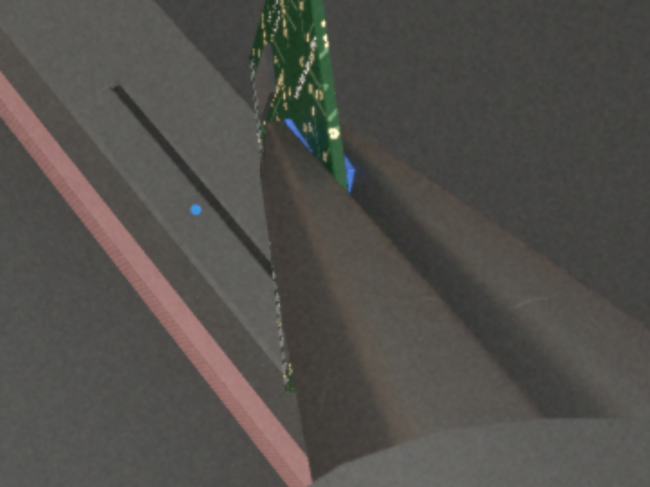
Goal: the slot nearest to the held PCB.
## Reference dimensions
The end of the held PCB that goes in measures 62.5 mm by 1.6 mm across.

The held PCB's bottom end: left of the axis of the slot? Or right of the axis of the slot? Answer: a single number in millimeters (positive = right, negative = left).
5.9
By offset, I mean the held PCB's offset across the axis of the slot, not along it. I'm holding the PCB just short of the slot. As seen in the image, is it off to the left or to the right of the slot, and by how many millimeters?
To the right, 5.9 mm
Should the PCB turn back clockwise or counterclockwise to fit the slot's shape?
counterclockwise
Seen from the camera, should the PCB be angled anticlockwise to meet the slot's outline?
Yes
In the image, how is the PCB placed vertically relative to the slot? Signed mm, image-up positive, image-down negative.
-10.1 mm
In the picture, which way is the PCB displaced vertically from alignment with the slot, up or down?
Down
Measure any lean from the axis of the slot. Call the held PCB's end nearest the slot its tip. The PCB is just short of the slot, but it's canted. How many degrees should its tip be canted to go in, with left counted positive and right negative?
+8°
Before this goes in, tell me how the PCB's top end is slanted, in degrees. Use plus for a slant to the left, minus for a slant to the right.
+8°
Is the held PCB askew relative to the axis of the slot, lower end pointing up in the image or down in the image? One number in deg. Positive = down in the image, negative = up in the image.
-6
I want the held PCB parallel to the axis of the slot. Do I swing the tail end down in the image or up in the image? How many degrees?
6 deg up
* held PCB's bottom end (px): [270, 215]
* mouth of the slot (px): [212, 198]
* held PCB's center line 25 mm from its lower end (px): [292, 172]
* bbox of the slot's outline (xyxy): [115, 85, 321, 325]
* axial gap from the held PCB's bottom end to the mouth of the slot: 16.3 mm
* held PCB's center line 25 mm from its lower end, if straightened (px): [313, 156]
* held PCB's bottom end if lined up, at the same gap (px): [231, 164]
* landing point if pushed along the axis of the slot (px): [248, 246]
